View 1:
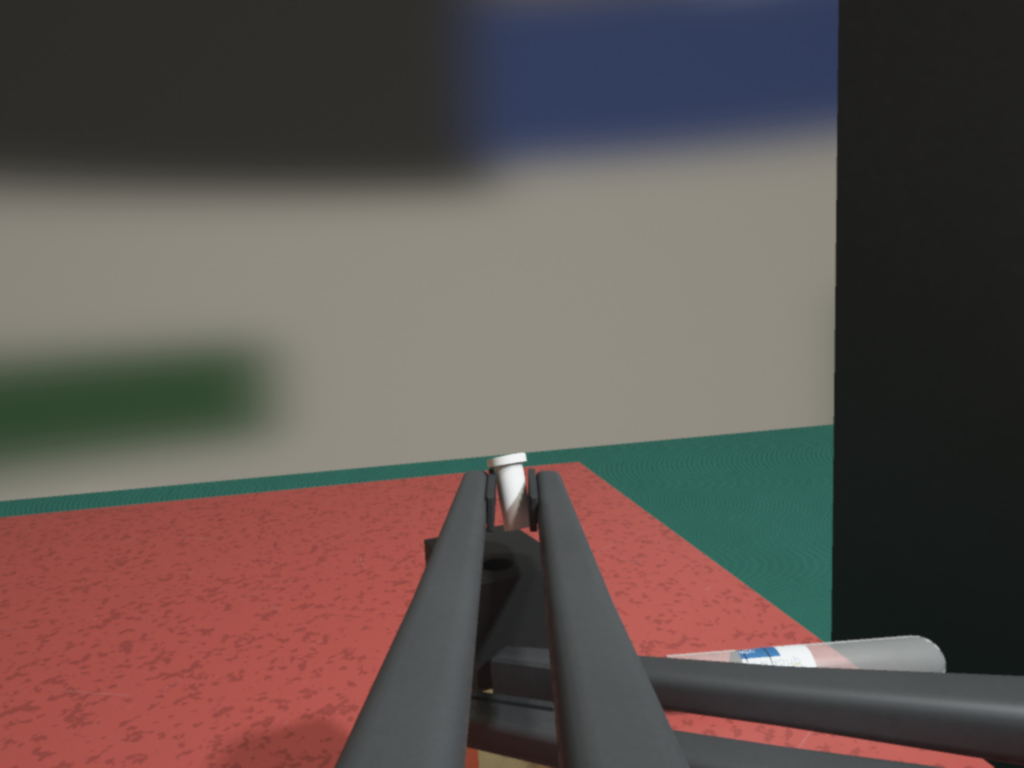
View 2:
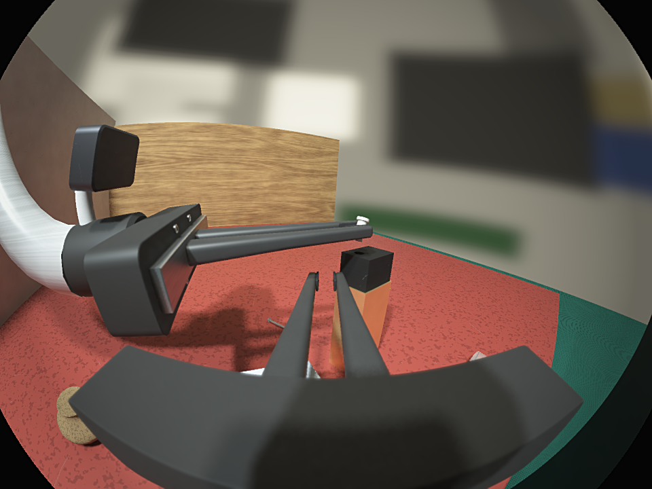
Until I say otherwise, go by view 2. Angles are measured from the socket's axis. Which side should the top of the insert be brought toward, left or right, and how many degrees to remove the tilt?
Left, 10°
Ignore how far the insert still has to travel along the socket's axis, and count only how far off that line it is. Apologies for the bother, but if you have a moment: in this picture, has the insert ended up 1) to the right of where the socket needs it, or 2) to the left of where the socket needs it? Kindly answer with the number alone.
2
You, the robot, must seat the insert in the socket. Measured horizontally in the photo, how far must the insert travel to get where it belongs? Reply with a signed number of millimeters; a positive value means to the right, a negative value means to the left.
+2.5 mm
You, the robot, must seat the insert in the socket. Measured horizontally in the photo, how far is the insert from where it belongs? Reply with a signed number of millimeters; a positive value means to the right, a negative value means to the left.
-2.5 mm
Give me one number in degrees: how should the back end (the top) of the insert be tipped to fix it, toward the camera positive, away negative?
+15°
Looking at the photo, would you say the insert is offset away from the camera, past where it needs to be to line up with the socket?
No
